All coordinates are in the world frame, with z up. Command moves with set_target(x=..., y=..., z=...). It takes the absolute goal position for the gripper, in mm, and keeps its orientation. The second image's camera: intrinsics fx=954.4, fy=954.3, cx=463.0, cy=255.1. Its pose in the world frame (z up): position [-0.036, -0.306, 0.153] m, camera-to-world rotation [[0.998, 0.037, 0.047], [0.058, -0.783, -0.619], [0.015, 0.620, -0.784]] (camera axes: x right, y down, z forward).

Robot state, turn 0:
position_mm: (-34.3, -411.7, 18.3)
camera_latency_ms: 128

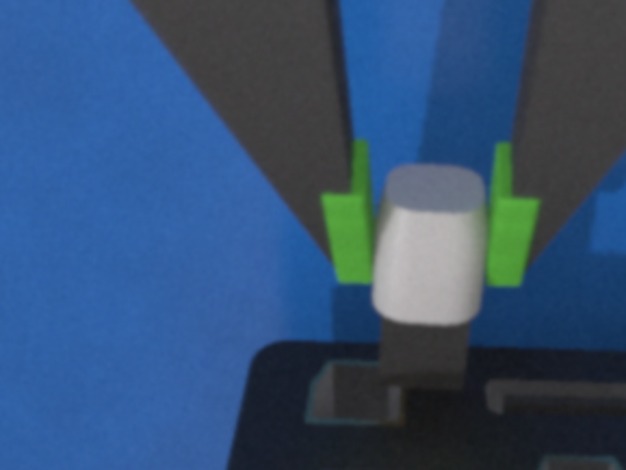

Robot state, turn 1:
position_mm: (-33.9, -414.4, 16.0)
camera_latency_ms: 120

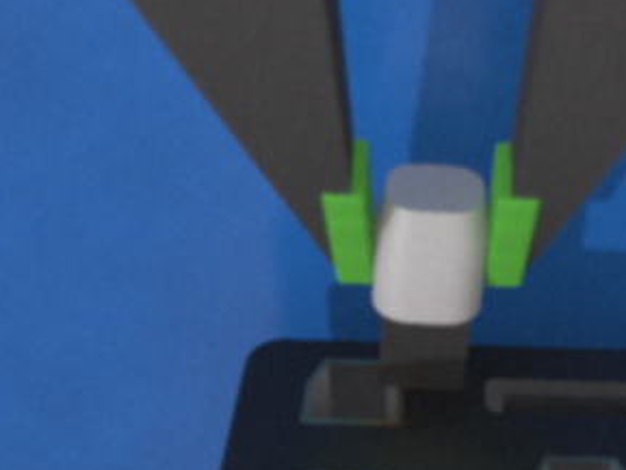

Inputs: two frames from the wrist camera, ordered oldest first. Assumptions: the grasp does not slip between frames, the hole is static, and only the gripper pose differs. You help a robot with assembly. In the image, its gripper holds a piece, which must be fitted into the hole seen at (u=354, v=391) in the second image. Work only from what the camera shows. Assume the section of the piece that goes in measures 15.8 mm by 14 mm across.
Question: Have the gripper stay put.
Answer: set_target(x=-33.9, y=-414.4, z=16.0)
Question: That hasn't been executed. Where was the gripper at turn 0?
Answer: (-34.3, -411.7, 18.3)
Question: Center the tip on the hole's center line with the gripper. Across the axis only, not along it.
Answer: set_target(x=-46.2, y=-414.4, z=23.1)
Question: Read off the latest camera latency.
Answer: 120 ms
